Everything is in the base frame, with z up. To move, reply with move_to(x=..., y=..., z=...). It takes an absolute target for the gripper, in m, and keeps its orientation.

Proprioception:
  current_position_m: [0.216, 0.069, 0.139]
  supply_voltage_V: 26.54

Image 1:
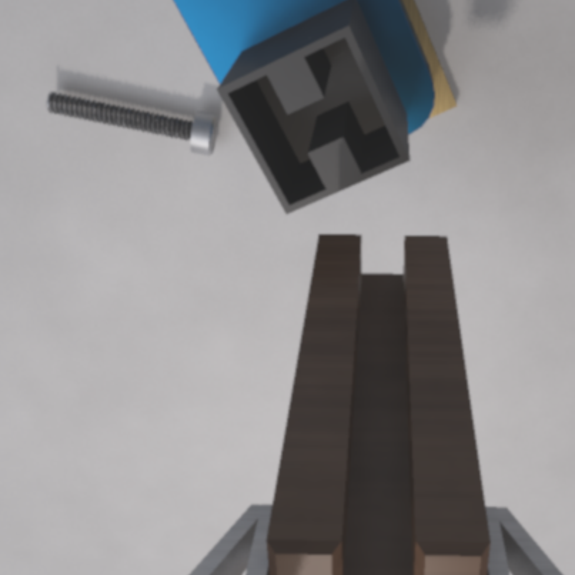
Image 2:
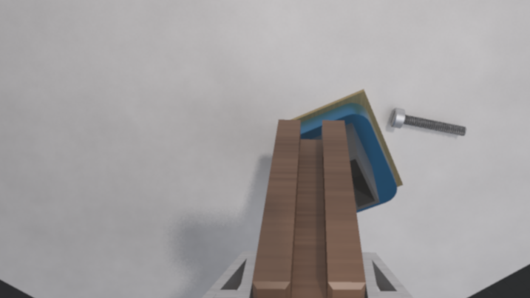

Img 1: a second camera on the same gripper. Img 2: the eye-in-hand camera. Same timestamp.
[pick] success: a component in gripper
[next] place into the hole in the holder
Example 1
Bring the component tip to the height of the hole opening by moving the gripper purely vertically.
move_to(x=0.216, y=0.069, z=0.125)

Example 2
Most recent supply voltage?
26.54 V

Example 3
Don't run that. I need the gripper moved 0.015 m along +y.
move_to(x=0.216, y=0.084, z=0.139)
